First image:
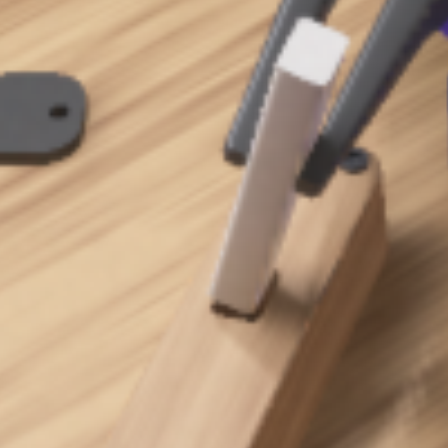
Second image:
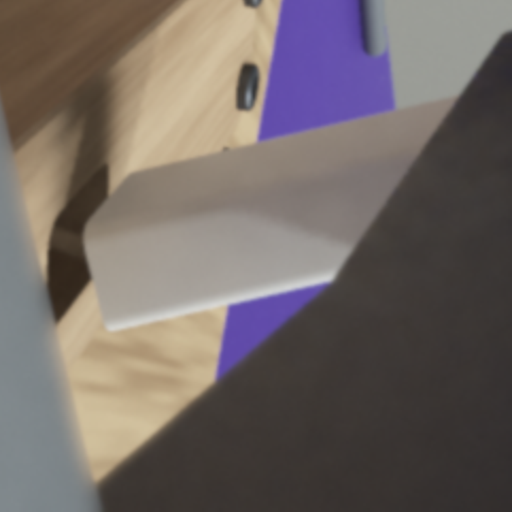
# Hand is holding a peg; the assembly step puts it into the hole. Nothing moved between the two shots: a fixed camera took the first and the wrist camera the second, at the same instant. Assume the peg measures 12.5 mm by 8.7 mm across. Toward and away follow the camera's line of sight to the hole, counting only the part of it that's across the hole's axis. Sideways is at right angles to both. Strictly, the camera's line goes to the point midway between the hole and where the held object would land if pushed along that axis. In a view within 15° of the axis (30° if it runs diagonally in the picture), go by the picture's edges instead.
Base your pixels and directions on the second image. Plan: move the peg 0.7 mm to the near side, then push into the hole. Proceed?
No. Tilt the peg's back end 16° toward the bottom of the picture and 8° to the far side, pivoting on its tip. Then make that move, and push it straight in.
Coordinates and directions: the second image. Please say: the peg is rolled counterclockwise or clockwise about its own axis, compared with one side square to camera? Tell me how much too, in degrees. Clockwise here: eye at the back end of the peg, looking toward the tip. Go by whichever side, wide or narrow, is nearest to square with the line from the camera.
20° counterclockwise
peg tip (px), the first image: (241, 281)
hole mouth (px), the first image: (245, 292)
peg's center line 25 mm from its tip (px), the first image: (268, 194)
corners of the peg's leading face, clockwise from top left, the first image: (231, 247), (276, 266), (251, 315), (205, 296)
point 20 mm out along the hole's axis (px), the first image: (233, 213)
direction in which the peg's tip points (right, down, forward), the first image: [-0.34, 0.56, 0.76]
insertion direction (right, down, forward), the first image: [-0.04, 0.65, 0.76]
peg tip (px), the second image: (122, 247)
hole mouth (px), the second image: (78, 245)
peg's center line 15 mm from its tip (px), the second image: (297, 206)
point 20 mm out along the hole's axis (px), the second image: (320, 265)
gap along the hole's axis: 3.4 mm
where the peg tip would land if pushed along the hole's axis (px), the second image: (81, 243)
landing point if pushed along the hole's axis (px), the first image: (243, 294)
